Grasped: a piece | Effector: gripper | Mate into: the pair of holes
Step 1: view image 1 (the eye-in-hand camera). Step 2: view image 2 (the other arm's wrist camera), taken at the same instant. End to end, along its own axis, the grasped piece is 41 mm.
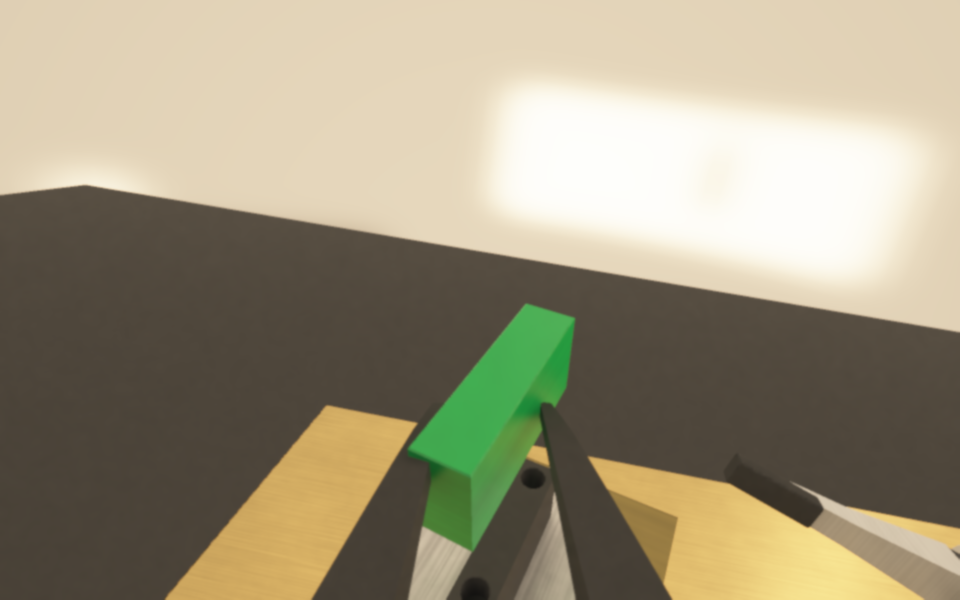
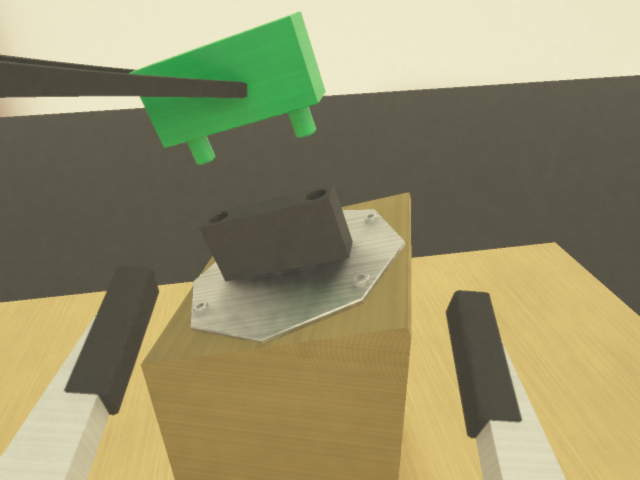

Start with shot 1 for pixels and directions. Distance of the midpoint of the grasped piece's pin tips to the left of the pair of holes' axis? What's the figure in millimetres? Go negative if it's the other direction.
2.7
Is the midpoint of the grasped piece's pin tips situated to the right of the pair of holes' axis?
no
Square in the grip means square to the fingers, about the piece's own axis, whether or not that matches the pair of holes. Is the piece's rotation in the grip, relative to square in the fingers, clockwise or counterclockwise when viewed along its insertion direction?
Clockwise
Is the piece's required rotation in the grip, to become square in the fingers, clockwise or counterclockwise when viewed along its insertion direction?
Counterclockwise
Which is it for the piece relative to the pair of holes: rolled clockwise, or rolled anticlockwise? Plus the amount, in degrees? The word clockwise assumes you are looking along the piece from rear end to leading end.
0.9 deg clockwise
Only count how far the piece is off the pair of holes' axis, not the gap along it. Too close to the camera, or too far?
Too far.
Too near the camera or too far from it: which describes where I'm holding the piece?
Too far from it.
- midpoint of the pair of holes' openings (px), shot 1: (506, 529)
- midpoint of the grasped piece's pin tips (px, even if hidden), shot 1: (500, 471)
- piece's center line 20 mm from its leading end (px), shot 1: (502, 426)
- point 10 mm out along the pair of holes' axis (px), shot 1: (507, 511)
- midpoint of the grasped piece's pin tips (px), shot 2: (254, 147)
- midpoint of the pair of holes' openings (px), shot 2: (265, 206)
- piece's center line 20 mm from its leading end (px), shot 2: (235, 98)
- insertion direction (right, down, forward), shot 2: [0.31, 0.84, 0.44]
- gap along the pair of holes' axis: 23.4 mm
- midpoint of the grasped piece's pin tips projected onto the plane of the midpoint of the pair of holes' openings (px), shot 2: (275, 199)
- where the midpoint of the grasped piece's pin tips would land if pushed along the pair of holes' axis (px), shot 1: (499, 515)
